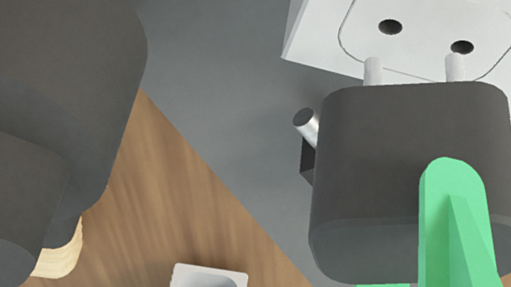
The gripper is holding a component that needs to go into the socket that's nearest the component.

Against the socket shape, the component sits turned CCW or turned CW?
CCW
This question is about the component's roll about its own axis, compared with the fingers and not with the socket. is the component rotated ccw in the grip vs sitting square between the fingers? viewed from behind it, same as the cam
yes
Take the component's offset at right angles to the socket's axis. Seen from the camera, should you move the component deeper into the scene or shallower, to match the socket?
Deeper
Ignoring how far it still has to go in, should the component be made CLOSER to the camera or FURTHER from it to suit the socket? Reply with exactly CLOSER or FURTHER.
FURTHER
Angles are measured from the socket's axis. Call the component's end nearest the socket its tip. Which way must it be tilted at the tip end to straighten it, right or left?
right
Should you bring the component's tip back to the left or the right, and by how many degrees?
The right, 2.6°
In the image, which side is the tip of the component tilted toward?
Left
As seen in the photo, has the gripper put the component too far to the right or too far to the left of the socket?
It has put it too far to the left.
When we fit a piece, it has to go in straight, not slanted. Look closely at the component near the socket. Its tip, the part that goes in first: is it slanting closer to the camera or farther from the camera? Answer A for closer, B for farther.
B
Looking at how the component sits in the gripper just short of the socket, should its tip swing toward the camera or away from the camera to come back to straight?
Its tip should swing 6.9° toward the camera.
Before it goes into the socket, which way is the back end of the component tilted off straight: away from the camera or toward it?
The back end is tilted 6.9° toward the camera.
